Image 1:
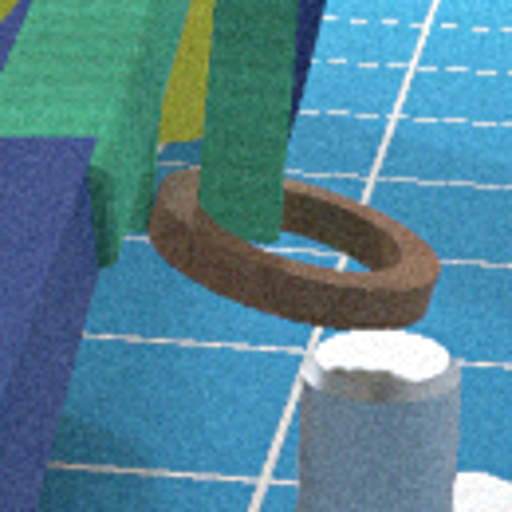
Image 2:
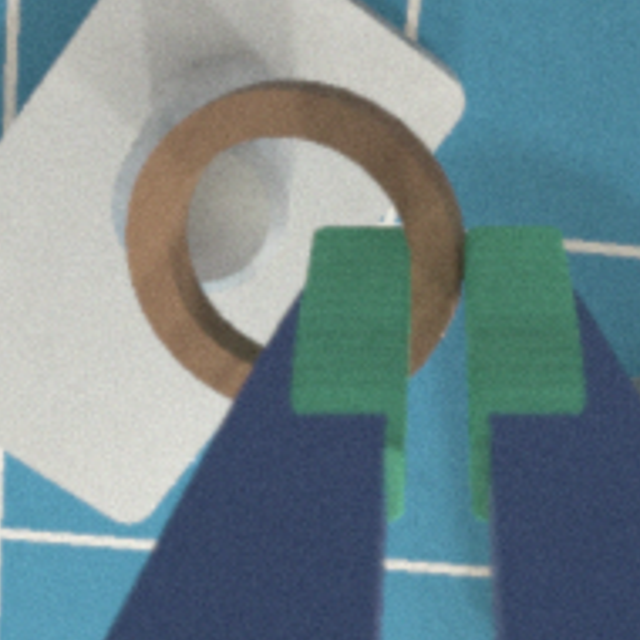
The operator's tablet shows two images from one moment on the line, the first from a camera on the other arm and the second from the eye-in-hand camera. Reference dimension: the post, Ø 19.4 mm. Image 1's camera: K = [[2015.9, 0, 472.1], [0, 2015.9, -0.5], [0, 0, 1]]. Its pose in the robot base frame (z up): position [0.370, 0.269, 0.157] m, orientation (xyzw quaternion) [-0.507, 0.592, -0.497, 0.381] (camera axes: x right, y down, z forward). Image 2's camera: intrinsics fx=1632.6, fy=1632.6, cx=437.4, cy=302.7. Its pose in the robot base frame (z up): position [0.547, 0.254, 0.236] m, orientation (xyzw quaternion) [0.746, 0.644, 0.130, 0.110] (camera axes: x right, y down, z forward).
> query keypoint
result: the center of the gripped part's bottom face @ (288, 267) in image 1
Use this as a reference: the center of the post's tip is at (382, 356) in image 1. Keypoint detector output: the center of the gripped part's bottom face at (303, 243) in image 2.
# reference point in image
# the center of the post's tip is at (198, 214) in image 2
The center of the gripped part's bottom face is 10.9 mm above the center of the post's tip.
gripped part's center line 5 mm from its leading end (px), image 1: (300, 229)
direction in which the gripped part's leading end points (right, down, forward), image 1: [-0.31, 0.94, 0.18]
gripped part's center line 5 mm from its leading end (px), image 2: (289, 258)
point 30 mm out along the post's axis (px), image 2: (170, 305)
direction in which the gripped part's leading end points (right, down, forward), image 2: [0.20, -0.34, 0.92]
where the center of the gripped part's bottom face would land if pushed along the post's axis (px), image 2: (305, 213)
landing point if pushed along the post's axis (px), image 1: (285, 353)
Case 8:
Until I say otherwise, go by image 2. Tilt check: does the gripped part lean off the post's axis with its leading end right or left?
right
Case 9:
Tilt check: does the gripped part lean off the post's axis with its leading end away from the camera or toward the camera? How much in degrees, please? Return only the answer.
toward, 4°
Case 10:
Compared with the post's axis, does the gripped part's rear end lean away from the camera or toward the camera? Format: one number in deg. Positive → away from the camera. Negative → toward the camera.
4
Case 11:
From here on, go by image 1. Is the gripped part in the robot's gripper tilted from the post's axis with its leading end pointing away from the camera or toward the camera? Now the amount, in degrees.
toward, 1°
